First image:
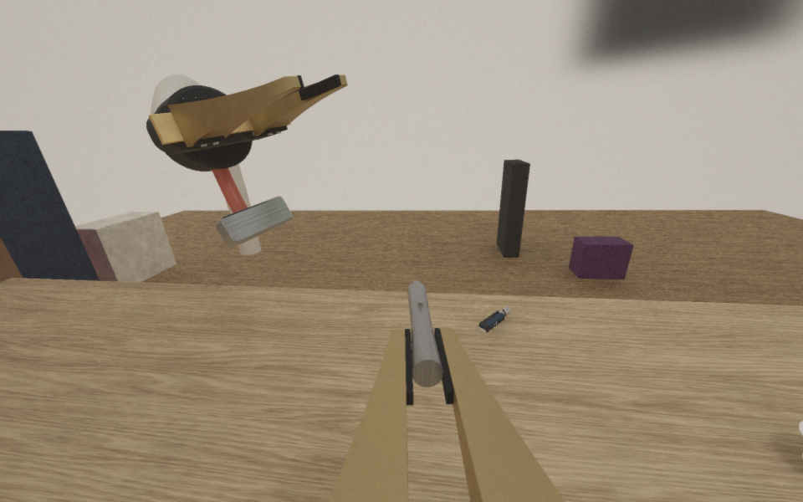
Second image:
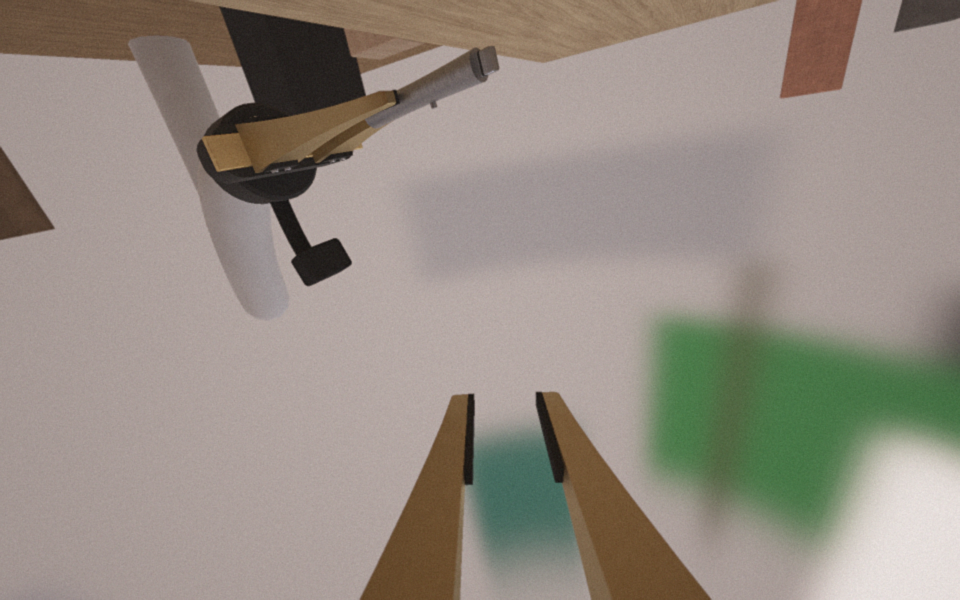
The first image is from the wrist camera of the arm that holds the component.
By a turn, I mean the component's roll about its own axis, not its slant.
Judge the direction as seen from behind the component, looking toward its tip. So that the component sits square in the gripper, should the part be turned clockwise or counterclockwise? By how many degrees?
Counterclockwise, 4 deg
